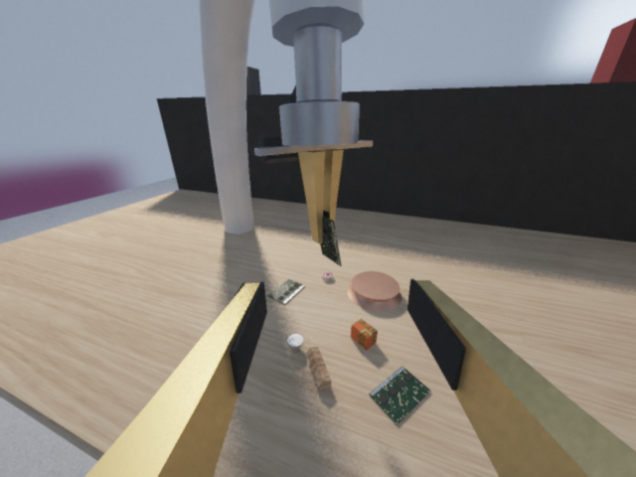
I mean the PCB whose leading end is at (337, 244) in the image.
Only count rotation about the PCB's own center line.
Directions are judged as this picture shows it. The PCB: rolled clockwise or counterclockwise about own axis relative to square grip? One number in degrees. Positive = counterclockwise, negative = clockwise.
11
